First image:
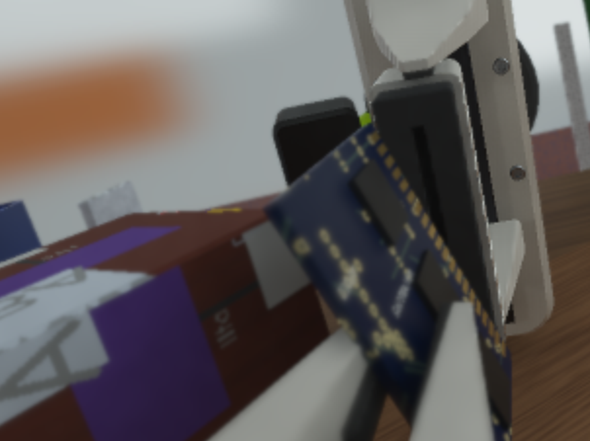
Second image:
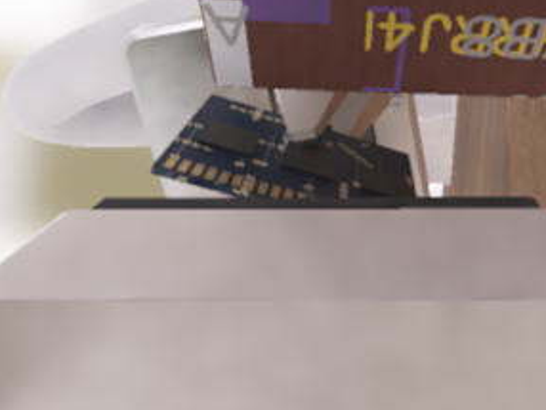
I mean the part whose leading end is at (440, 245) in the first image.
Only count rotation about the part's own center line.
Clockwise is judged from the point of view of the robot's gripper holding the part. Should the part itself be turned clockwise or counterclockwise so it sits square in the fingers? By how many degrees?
clockwise, 29°
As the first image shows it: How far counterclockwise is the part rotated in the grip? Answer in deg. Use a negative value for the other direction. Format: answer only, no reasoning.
29
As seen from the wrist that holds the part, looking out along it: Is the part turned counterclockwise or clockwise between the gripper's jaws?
counterclockwise
